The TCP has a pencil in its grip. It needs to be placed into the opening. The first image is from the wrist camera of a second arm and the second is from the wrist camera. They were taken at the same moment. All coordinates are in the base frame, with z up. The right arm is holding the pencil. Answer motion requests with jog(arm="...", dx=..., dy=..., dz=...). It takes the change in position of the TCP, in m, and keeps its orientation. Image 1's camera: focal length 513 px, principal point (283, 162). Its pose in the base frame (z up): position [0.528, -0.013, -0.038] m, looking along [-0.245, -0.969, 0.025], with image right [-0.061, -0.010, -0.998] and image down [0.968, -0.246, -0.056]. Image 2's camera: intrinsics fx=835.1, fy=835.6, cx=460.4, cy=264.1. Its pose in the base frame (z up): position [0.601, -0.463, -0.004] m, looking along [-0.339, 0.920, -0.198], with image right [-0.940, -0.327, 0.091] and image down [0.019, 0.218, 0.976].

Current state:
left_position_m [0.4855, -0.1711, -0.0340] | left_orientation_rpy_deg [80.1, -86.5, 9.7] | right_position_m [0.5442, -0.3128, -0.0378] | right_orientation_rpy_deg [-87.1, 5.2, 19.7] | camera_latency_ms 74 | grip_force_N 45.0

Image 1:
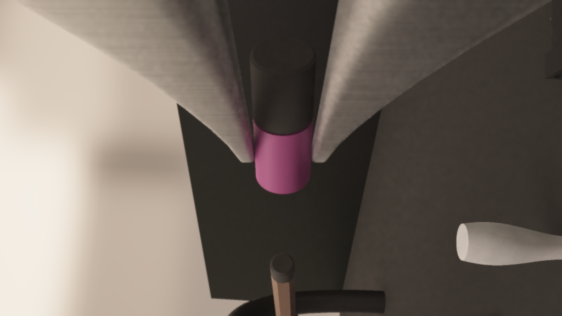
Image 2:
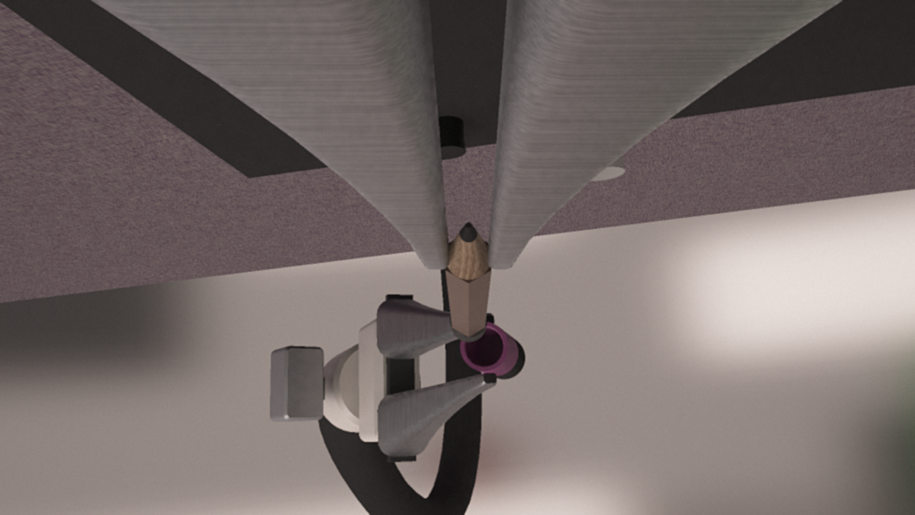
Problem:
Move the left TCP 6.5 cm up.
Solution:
jog(arm="left", dx=0.0000, dy=0.0000, dz=0.0650)
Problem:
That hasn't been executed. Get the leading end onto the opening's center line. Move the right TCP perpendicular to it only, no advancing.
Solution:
jog(arm="right", dx=0.0057, dy=0.0035, dz=-0.0008)
